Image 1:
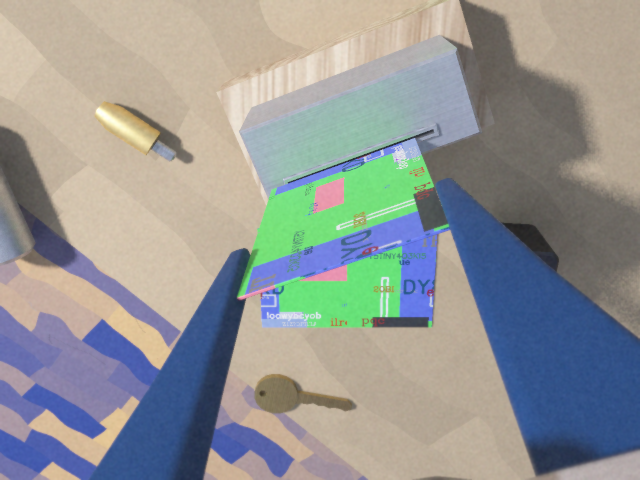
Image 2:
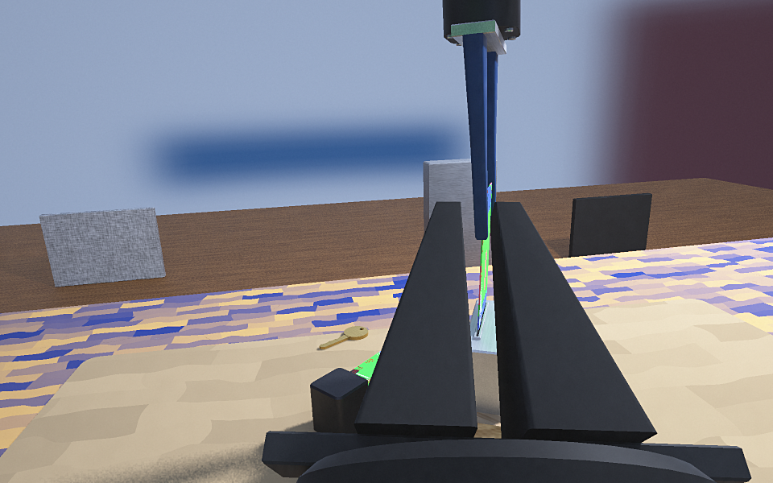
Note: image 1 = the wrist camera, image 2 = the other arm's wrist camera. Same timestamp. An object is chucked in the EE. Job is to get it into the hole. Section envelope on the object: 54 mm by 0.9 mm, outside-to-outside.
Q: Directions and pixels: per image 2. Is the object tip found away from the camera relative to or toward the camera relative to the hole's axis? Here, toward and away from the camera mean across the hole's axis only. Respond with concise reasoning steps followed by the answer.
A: Image 2: tip at (482, 313), hole at (481, 318)
Image 1: tip at (342, 165), hole at (360, 157)
Let g be the gap along the axis, d the offset away from image 2's camera, and s the offset to the right in image 2
s ≈ 0.5 mm
In image 2 it looks 3.3 mm out along the axis: 0.91 g + 0.41 d = 3.3
In image 1 it looks -6.5 mm across the axis (right is positive): -0.96 d - 0.3 s = -6.5
Solving: g = 0.6 mm, d = 6.6 mm
So: away
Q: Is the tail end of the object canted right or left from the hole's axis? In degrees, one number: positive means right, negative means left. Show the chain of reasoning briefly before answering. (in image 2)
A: Tip at (482, 313)
50 mm back along its center line: (485, 243)
If it were straight, that would be at (484, 243)
The difference has a component of 1.5 px right
At about 1.55 px/mm, that's 1.5 / 1.55 = 1.0 mm
Its tail end leans asin(1.0 / 50) = 1° that way, so its tip points left
So: +1
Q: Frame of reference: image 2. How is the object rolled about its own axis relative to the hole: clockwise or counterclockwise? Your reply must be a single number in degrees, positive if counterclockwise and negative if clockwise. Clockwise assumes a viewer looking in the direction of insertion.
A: 0
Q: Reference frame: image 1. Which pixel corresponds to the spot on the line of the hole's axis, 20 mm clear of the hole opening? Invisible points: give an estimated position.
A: (362, 174)
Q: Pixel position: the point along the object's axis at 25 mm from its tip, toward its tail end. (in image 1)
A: (342, 186)
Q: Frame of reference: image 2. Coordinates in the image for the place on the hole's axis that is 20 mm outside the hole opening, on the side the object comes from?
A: (482, 290)
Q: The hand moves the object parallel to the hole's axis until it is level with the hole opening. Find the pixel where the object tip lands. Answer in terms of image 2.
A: (482, 314)
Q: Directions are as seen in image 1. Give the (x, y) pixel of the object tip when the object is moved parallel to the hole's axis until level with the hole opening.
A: (342, 164)
